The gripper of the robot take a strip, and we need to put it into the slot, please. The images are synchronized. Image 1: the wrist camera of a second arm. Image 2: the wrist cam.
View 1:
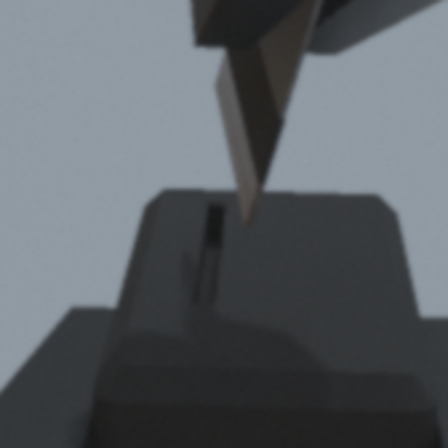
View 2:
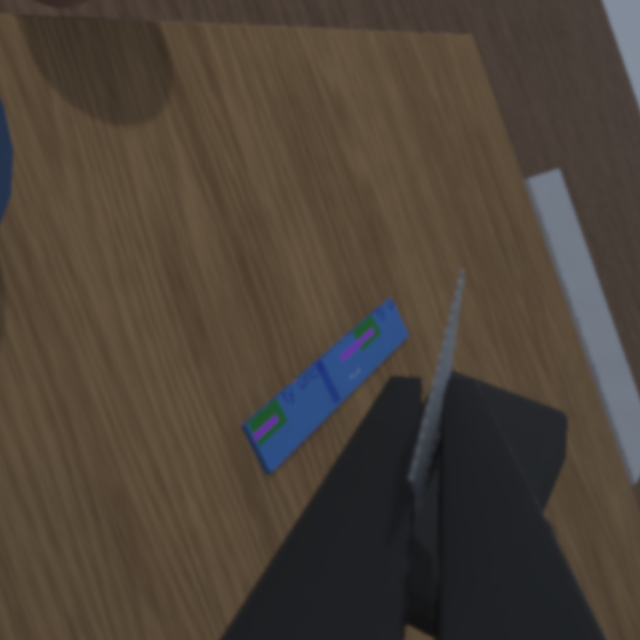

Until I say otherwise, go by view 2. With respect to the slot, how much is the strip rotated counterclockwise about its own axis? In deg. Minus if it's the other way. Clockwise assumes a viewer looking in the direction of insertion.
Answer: 11.2
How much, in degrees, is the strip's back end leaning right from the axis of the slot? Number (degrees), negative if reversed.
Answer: 2.6
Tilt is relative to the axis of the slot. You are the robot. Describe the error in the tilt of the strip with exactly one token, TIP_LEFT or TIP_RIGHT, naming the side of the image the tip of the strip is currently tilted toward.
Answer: TIP_LEFT
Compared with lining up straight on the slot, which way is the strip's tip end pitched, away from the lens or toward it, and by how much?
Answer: Away from the lens, 18.4°
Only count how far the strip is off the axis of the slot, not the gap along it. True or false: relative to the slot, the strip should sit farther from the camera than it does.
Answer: True
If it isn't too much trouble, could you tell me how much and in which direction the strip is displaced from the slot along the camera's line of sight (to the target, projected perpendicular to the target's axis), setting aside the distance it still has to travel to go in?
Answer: 3.9 mm toward the camera
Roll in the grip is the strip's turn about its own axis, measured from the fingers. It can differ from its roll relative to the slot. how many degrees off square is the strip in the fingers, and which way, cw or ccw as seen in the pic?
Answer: 10.9° cw
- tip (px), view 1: (231, 150)
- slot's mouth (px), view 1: (210, 247)
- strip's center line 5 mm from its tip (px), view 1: (246, 100)
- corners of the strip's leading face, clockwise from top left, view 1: (214, 87), (221, 88), (252, 225), (244, 224)
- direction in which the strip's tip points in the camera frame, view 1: [-0.25, 0.83, 0.50]
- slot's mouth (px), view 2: (437, 453)
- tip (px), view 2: (432, 449)
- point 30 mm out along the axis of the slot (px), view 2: (416, 363)
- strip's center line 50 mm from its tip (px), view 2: (437, 381)
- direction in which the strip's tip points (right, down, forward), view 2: [0.01, 0.37, 0.93]
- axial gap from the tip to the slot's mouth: 10.4 mm
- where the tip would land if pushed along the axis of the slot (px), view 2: (438, 475)
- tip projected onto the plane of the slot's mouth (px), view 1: (229, 264)
